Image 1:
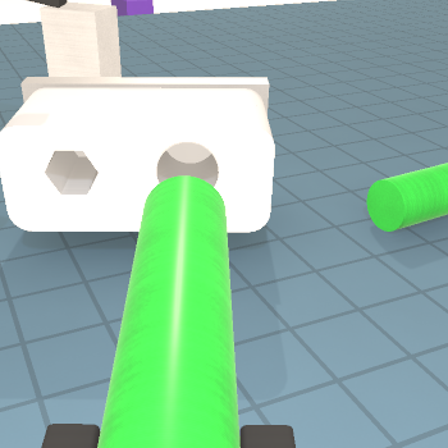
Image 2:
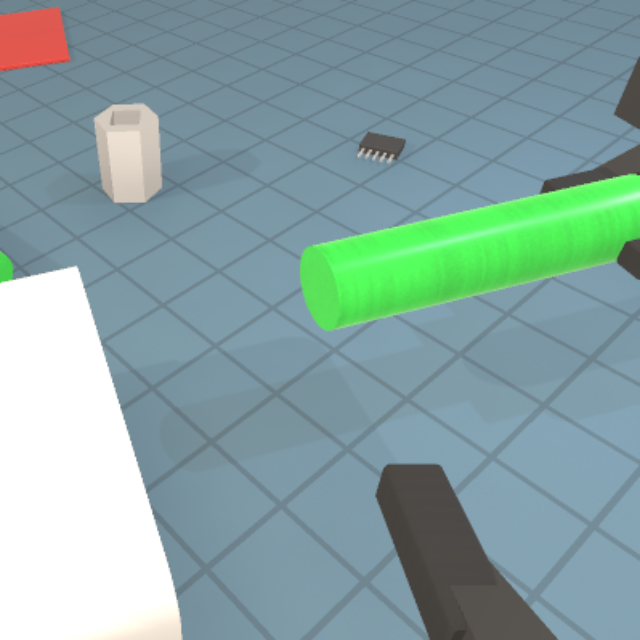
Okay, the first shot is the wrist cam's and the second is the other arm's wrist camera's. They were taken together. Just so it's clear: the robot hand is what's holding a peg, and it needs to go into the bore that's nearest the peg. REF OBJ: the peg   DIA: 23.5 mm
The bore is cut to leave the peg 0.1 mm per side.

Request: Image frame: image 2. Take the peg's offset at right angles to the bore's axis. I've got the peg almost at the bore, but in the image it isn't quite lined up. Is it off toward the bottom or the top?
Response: top
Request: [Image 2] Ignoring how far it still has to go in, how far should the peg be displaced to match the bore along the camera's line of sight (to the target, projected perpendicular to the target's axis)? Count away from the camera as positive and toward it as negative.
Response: +9.3 mm
